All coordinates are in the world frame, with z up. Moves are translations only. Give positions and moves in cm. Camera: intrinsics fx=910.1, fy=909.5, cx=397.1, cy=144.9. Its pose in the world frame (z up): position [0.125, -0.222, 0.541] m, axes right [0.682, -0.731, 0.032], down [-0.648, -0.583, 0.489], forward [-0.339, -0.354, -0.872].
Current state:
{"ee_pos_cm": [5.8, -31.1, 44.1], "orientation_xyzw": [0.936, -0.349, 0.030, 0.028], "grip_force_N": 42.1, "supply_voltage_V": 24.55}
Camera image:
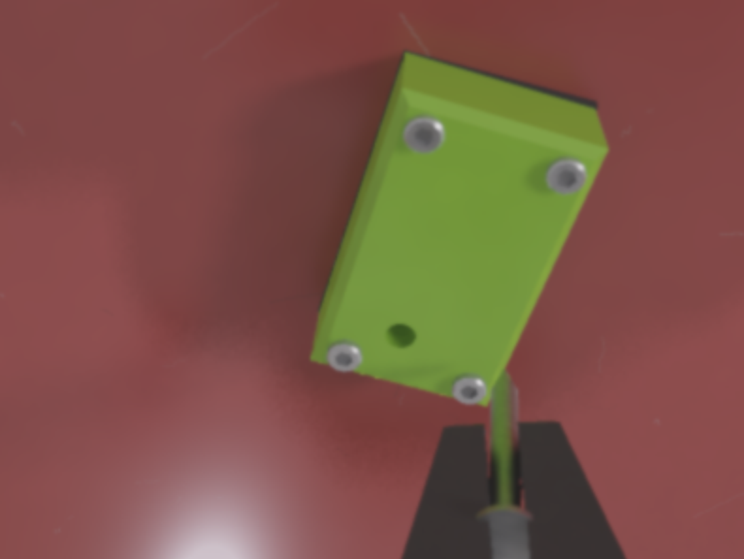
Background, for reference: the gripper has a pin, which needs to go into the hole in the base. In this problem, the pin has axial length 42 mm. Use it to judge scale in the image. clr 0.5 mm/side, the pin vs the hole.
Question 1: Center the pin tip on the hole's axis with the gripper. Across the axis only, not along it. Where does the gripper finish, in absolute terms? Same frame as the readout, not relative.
[4.8, -29.5, 43.9]
